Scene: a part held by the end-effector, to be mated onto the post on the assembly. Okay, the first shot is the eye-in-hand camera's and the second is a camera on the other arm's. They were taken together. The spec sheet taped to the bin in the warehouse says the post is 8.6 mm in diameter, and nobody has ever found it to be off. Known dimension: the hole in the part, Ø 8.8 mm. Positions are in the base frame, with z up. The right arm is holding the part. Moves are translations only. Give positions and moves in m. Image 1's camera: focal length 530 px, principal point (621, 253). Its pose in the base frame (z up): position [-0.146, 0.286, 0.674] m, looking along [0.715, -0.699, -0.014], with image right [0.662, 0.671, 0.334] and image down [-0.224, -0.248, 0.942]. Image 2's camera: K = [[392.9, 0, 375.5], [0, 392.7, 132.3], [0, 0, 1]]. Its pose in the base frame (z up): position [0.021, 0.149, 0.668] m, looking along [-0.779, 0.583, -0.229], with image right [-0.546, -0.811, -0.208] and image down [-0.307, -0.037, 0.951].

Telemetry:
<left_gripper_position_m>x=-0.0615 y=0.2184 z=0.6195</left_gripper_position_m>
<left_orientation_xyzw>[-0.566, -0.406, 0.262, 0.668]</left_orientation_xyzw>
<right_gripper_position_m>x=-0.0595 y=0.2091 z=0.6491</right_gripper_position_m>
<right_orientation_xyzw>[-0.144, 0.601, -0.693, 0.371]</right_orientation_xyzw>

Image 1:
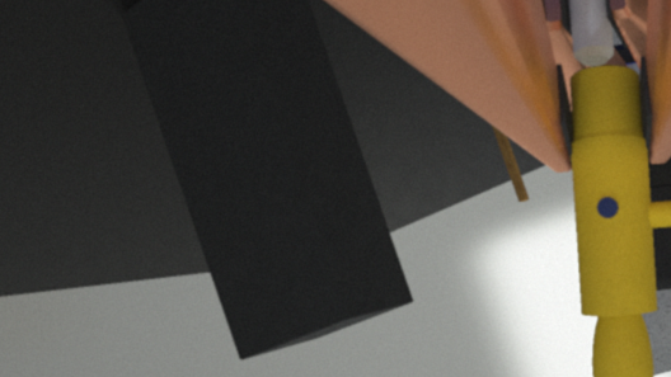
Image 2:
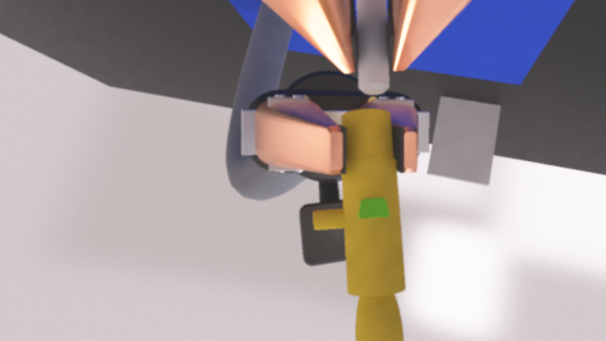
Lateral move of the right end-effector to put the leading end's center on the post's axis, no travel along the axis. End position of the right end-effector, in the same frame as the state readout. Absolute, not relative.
x=-0.0575 y=0.2047 z=0.6488
